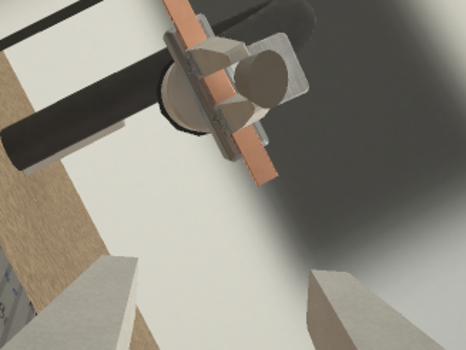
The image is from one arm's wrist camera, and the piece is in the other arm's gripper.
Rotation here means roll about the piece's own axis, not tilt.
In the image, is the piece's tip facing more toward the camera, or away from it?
Toward
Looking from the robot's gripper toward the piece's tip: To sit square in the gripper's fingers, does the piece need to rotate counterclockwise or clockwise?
Clockwise
